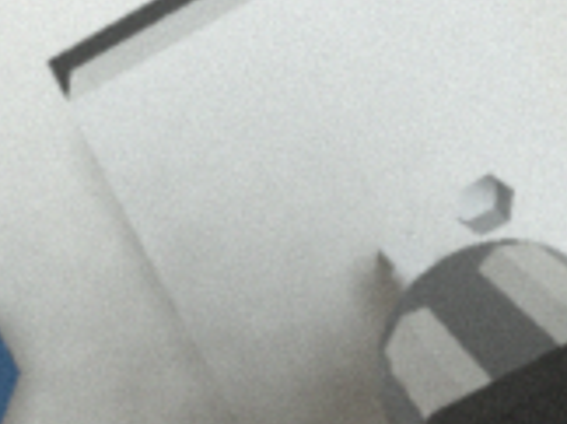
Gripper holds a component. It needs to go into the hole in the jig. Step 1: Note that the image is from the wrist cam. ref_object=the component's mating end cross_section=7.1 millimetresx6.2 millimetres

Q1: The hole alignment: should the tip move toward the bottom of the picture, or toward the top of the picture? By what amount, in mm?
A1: Up, 2.4 mm
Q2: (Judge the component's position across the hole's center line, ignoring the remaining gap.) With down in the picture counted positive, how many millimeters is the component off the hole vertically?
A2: 2.4 mm
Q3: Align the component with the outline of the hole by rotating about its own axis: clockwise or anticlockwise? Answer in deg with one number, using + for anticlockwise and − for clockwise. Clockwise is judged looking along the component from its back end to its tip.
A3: -2
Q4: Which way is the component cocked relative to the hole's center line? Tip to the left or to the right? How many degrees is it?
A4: Left, 2 degrees
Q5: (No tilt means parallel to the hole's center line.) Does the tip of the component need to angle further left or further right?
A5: Further right
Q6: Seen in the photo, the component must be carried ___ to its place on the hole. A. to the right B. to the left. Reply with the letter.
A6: A
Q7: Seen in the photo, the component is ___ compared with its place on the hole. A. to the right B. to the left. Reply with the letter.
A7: B
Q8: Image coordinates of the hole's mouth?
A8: (485, 205)
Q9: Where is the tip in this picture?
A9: (402, 261)
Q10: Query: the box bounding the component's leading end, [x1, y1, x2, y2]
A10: [378, 235, 426, 286]
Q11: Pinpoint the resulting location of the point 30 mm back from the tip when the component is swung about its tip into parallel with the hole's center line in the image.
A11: (459, 338)
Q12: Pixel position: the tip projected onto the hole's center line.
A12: (521, 238)
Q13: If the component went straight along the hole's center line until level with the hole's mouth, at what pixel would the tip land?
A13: (376, 225)
